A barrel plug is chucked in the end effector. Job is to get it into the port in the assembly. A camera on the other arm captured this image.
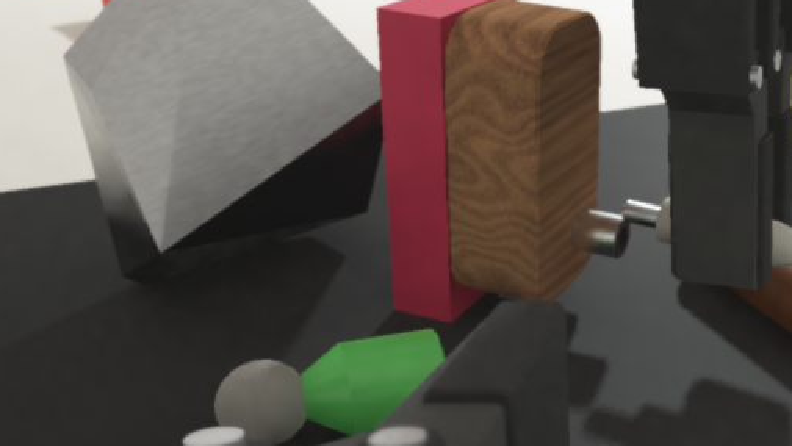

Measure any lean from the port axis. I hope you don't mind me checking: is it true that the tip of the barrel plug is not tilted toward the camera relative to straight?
Yes
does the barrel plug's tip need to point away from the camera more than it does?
no
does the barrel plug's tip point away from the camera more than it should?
yes
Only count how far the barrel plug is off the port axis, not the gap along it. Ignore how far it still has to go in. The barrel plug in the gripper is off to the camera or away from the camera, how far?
To the camera, 3 mm.
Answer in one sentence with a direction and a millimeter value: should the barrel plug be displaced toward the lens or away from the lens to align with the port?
It should be displaced 3 mm away from the lens.
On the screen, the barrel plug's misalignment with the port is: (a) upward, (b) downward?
(a) upward
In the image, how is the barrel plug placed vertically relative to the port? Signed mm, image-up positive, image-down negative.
+7 mm
